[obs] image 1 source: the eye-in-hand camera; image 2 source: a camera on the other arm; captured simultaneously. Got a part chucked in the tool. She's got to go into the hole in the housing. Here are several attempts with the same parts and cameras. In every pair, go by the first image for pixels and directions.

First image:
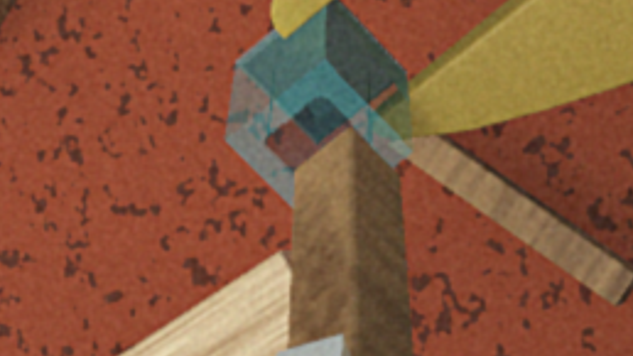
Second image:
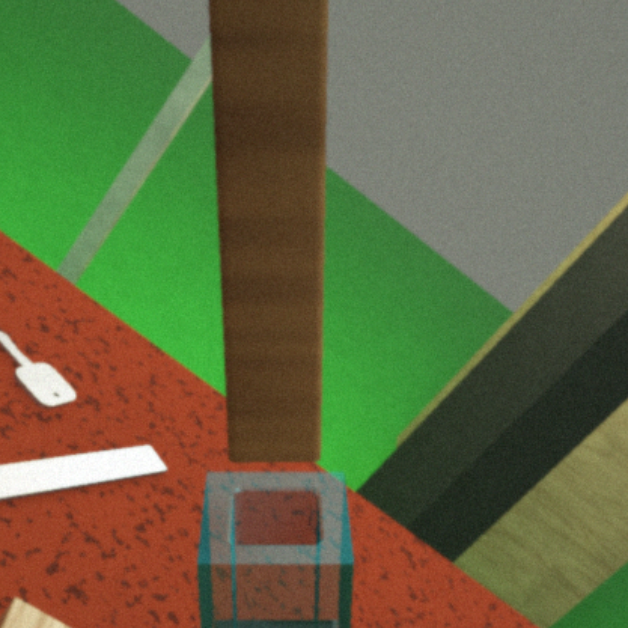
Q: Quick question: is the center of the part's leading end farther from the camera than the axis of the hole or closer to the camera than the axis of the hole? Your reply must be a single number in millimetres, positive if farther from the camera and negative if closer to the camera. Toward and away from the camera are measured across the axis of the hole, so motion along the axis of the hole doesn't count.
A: -3

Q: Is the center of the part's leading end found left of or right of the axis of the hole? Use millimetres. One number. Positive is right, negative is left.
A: 4

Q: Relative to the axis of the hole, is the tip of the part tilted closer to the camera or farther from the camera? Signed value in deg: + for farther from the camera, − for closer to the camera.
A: -0.5

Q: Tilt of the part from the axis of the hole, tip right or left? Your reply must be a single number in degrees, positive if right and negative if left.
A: -0.4
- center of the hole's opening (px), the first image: [319, 146]
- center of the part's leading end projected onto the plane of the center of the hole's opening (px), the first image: [347, 124]
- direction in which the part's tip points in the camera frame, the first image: [-0.01, -0.45, 0.89]

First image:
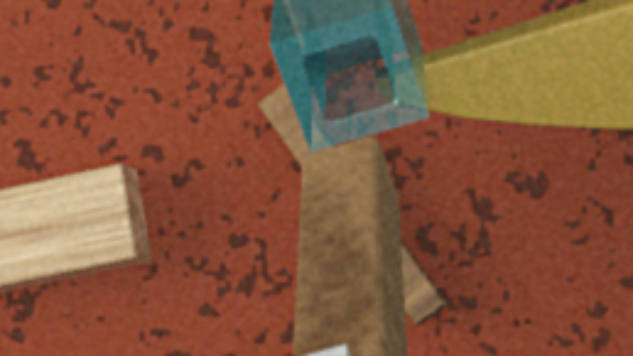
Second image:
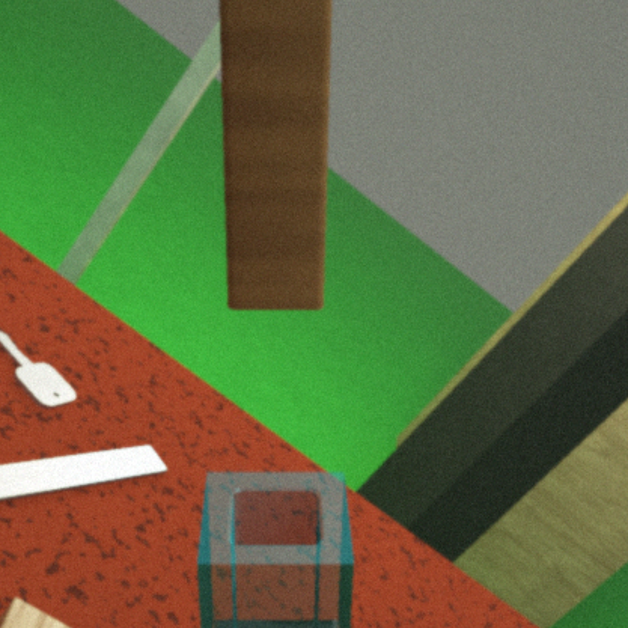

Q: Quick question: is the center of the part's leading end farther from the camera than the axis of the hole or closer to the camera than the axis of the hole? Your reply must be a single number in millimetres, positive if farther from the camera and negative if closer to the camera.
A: 0

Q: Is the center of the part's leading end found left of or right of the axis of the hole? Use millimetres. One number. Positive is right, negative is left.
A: 0

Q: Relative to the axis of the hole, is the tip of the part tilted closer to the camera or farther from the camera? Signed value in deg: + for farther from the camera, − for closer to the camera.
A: 0.0

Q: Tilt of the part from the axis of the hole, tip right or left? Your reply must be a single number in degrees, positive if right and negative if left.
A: 0.0
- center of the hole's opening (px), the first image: [350, 80]
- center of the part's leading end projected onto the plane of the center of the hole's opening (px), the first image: [350, 80]
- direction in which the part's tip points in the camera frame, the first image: [0.00, -0.45, 0.89]

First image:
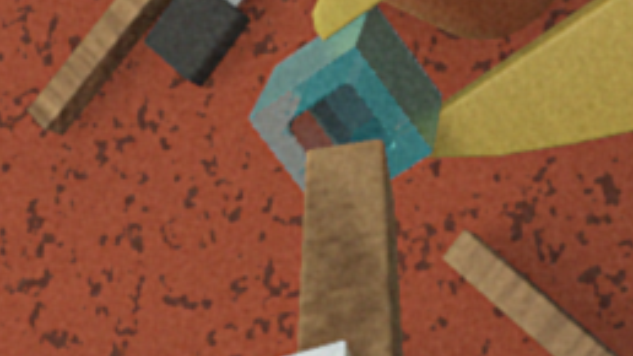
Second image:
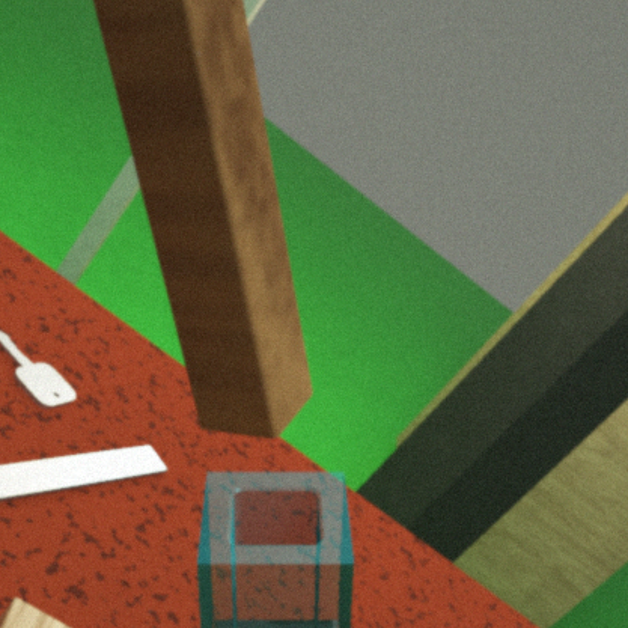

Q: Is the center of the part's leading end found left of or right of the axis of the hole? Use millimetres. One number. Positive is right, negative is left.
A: 3

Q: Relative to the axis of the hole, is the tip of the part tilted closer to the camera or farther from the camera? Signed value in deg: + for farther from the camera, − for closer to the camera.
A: -5.9

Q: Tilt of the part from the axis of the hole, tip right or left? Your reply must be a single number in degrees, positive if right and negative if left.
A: -7.8
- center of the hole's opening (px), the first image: [340, 135]
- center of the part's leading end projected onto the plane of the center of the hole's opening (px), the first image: [363, 138]
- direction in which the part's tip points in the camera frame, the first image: [0.00, -0.45, 0.89]

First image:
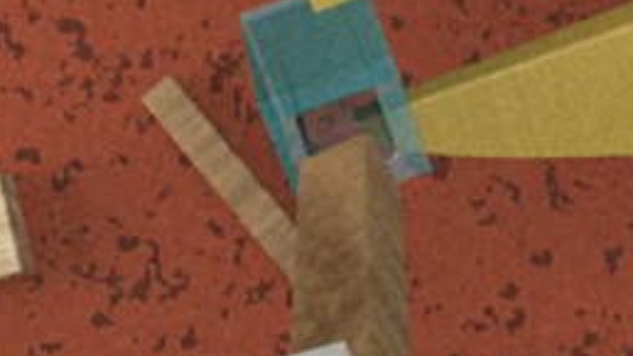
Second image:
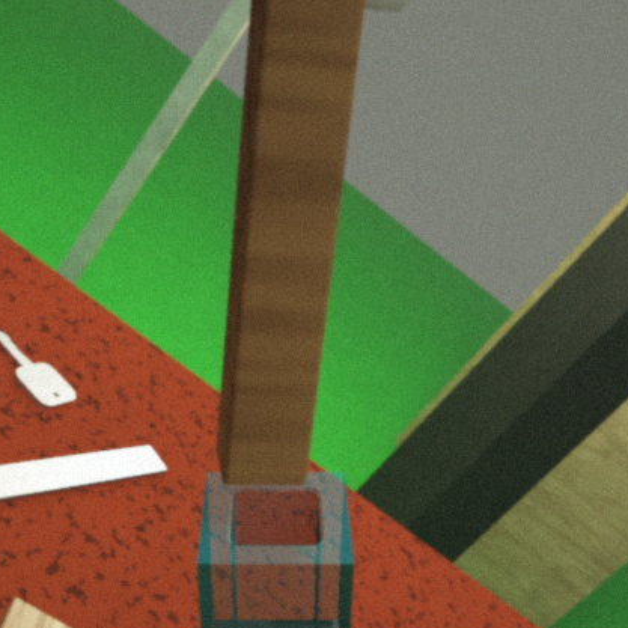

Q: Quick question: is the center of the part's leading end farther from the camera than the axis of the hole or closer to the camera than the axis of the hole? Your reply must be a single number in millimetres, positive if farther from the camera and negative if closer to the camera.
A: 2

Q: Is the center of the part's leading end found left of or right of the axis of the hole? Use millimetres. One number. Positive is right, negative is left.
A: -1

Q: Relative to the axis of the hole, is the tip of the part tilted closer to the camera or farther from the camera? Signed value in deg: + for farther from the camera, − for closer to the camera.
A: 5.0

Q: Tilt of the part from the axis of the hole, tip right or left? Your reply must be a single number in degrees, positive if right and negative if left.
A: 7.2
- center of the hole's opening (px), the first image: [346, 137]
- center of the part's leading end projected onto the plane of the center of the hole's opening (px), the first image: [343, 152]
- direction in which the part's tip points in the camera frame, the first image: [0.00, -0.45, 0.89]

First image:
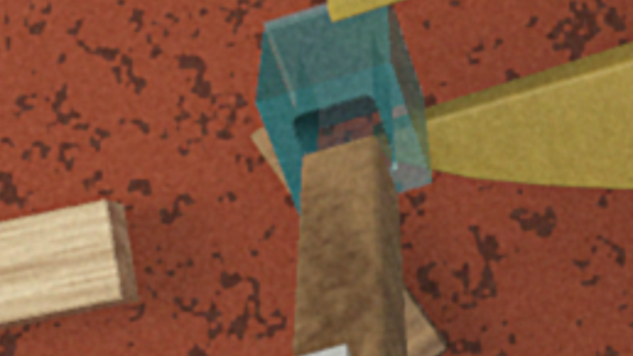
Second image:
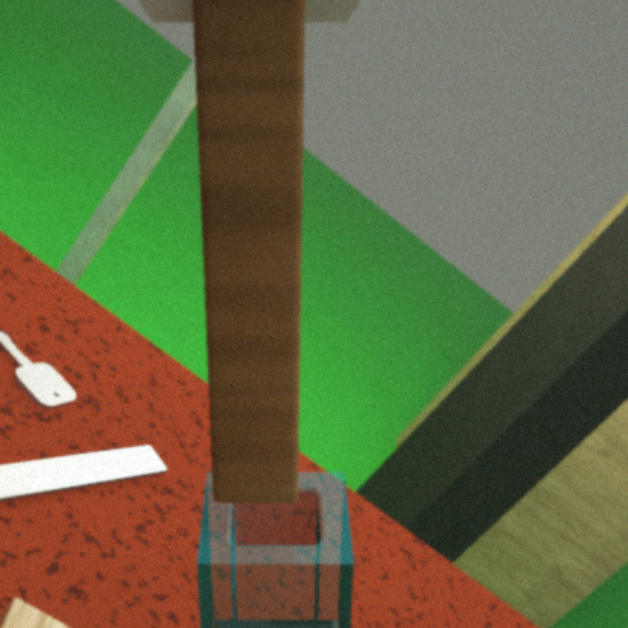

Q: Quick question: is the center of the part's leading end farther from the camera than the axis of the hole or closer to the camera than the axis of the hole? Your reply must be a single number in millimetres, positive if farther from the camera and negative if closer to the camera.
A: 2

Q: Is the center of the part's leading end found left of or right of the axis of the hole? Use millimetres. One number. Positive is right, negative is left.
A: 1

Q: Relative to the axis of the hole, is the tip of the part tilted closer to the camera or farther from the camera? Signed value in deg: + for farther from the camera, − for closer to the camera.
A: 0.0

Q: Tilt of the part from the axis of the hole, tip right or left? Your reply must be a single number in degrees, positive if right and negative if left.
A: 0.0
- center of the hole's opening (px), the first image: [344, 143]
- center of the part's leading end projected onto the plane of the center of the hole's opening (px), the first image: [350, 158]
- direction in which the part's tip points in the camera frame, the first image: [0.00, -0.45, 0.89]
